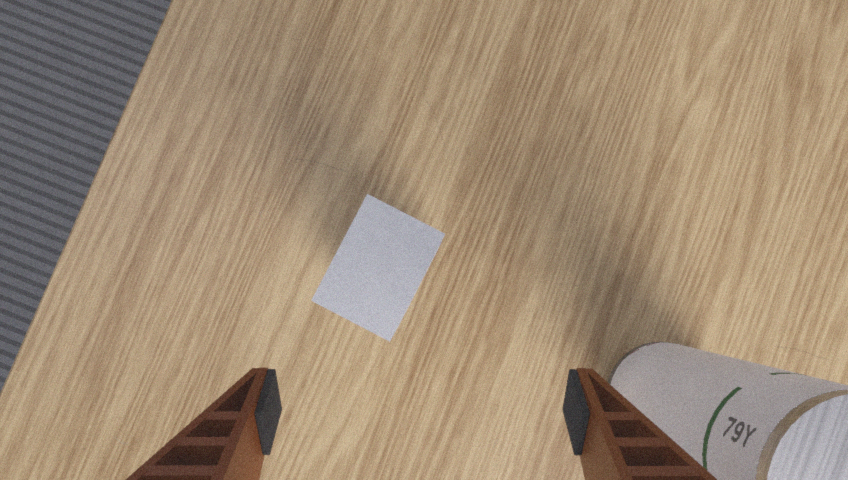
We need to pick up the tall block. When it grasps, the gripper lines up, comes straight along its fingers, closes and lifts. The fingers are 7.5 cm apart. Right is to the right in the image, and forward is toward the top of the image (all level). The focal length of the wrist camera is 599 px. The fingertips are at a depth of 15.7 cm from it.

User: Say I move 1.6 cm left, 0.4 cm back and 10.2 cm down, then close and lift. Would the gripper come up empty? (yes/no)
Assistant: yes

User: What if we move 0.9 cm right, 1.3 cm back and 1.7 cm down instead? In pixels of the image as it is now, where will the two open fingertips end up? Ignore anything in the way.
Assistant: [324, 422] and [584, 423]

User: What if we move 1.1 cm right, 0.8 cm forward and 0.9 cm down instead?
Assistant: [326, 353] and [595, 354]
